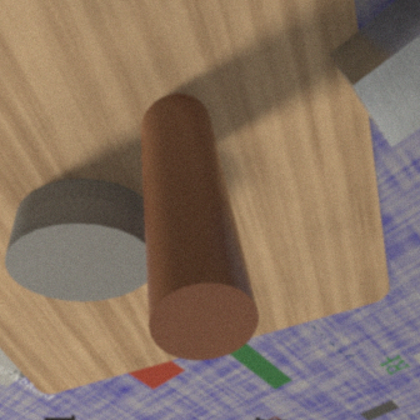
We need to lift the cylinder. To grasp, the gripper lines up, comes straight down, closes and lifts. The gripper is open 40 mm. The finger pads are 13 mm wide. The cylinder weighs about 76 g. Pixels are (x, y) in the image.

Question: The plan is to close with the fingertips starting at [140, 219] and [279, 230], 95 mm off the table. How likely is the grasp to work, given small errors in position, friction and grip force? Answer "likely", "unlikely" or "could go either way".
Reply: unlikely
